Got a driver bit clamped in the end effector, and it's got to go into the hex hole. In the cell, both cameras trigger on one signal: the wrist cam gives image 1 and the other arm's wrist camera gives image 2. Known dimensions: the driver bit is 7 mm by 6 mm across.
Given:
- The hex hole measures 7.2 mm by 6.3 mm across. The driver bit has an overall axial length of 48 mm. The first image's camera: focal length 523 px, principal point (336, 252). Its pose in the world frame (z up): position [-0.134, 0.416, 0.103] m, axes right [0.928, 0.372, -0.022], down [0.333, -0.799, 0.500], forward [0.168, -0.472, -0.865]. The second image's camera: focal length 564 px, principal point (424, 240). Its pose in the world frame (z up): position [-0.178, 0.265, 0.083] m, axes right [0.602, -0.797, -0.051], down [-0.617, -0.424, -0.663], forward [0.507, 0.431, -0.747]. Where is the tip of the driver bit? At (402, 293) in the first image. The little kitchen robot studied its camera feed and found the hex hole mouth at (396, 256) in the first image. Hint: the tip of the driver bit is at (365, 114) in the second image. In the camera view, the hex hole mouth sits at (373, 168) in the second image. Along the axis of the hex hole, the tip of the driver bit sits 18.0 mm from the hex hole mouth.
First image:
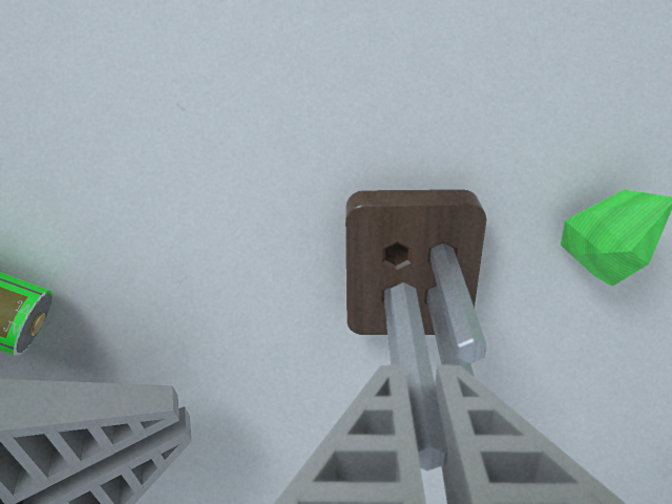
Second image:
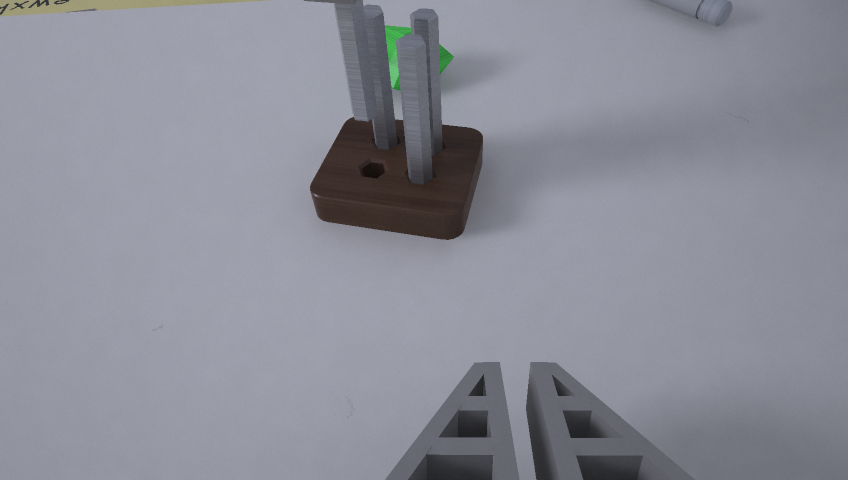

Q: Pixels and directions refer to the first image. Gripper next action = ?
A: It's lined up and straight, so guide it straight in.

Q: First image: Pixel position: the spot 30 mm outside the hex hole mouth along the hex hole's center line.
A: (407, 323)

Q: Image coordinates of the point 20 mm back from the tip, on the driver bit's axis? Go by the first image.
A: (411, 347)

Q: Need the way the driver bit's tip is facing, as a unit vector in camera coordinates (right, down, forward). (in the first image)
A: [0.02, -0.50, 0.87]

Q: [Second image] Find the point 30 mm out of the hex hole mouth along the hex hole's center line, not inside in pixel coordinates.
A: (358, 73)

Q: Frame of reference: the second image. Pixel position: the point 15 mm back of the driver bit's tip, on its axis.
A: (357, 62)

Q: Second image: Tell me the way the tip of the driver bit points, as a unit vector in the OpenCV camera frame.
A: [0.05, 0.66, 0.75]

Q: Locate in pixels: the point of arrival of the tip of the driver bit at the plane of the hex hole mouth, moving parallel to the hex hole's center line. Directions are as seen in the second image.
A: (373, 168)

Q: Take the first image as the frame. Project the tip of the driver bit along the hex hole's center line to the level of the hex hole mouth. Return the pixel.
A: (396, 256)
